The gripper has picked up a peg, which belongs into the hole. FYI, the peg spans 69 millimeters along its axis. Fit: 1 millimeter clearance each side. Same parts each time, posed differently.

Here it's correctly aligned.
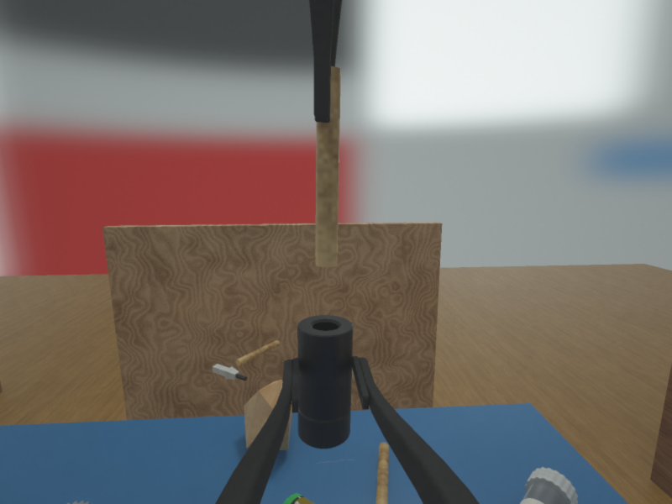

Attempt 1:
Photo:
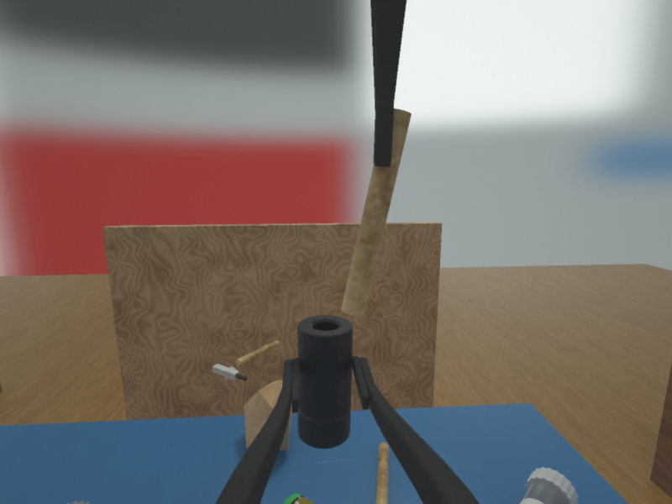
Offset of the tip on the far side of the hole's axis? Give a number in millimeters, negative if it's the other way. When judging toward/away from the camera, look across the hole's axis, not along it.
-11.4
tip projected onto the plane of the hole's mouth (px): (351, 337)

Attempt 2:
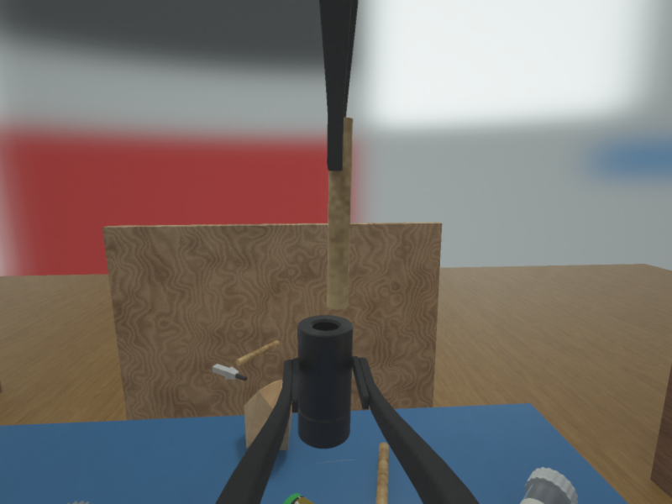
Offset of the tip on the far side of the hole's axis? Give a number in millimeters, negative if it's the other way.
-0.4
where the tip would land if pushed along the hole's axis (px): (337, 325)

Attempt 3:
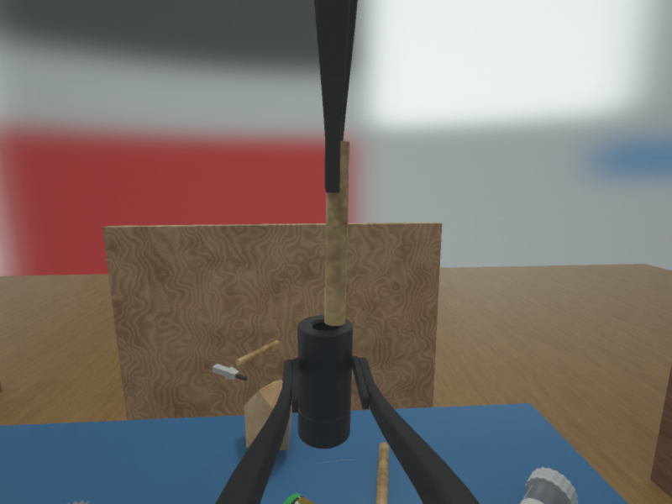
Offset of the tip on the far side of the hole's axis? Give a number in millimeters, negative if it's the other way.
1.8
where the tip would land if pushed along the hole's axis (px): (334, 322)

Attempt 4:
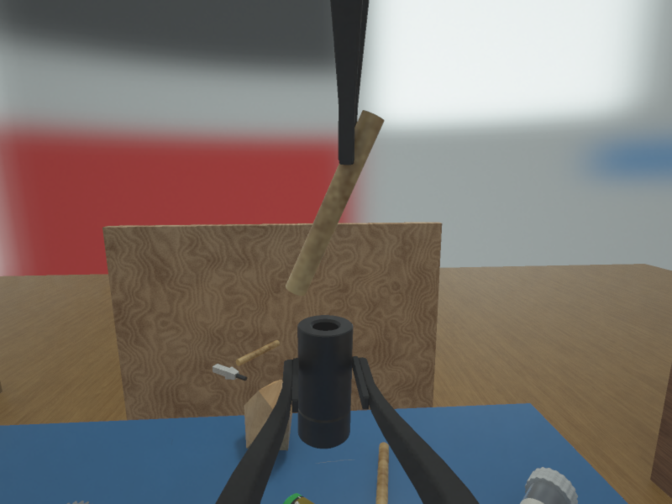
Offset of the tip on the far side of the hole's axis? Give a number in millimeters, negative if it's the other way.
-0.6
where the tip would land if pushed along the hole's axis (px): (295, 325)

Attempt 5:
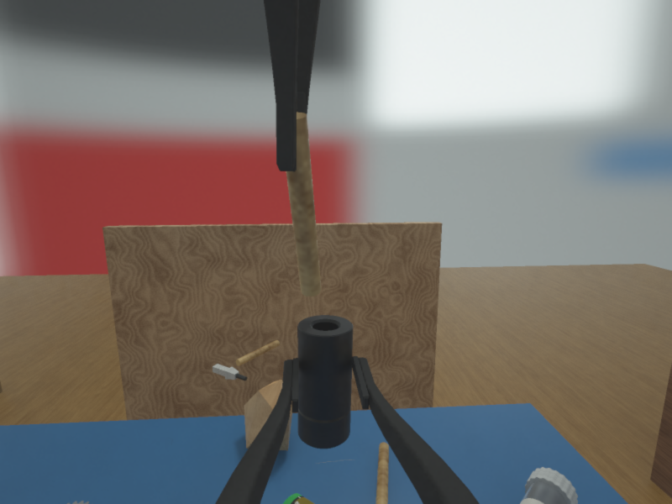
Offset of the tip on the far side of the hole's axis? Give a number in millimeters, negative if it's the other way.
8.6
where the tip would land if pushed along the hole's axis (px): (310, 316)

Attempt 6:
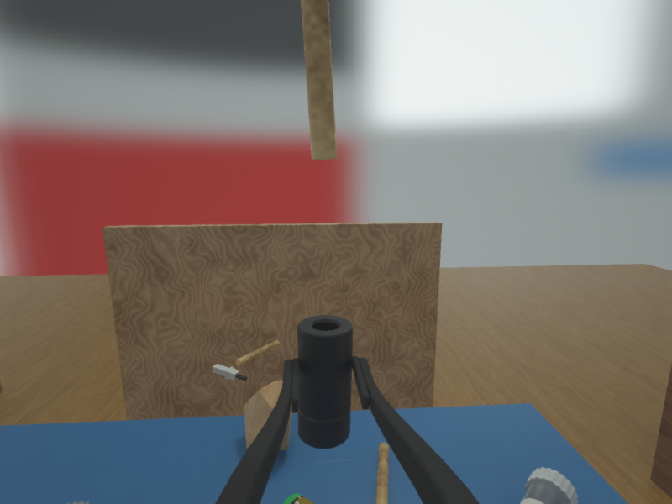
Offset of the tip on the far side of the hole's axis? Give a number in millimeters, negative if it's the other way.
-12.4
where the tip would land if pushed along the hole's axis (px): (322, 337)
